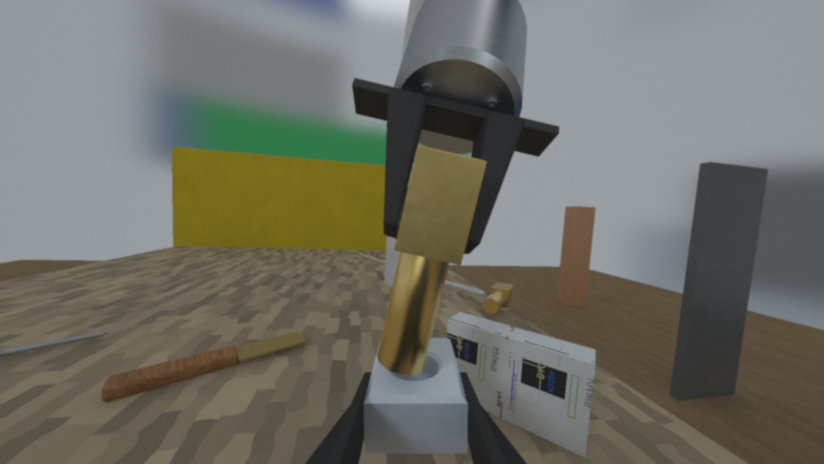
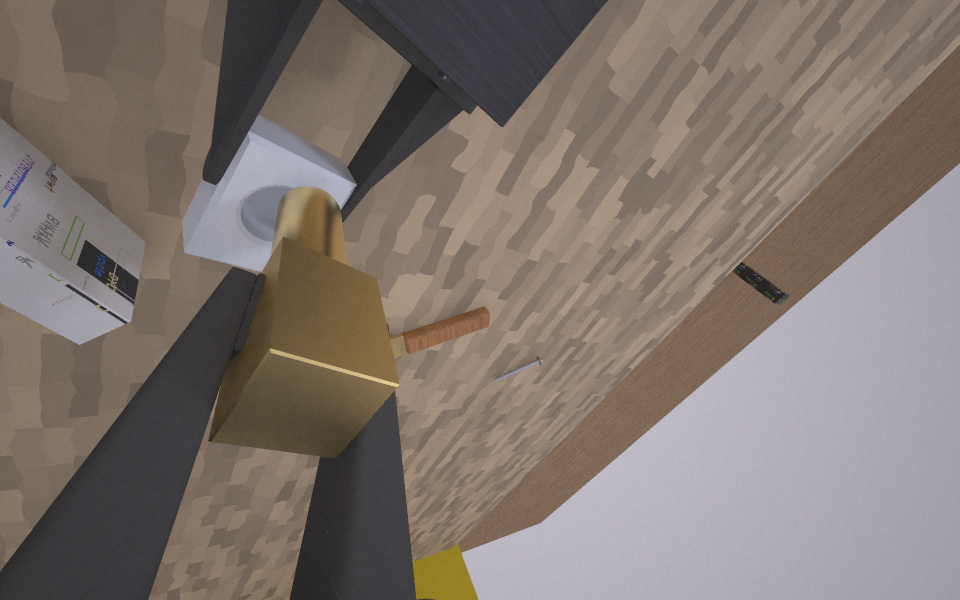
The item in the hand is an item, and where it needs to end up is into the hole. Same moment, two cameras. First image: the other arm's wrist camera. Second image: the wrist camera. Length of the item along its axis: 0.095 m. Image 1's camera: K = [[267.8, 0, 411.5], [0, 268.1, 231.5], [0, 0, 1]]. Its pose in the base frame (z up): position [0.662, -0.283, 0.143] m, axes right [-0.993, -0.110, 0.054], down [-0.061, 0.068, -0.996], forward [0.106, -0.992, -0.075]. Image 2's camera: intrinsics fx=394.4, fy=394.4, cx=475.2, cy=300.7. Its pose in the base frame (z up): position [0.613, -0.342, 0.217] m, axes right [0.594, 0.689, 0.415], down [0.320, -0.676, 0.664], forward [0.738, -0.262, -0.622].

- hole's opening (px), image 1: (414, 362)
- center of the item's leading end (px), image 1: (400, 359)
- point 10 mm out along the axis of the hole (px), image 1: (414, 344)
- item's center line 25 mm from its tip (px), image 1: (412, 309)
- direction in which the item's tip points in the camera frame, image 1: [-0.22, 0.97, 0.09]
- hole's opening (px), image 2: (278, 218)
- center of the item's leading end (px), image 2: (310, 214)
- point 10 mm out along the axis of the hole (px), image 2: (282, 232)
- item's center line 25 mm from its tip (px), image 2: (309, 246)
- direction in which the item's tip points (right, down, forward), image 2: [-0.30, -0.60, 0.74]
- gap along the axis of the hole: 8 mm
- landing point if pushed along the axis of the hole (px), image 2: (306, 203)
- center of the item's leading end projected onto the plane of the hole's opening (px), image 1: (400, 375)
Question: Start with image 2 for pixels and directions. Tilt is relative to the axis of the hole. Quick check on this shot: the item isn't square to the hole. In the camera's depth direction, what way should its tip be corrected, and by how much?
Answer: Toward the camera, 9°
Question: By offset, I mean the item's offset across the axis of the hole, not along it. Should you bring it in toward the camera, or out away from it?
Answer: Out away from it
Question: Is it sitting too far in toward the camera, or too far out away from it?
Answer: Too far in toward the camera
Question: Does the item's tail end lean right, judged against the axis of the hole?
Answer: no
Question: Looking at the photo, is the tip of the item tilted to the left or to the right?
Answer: To the right.
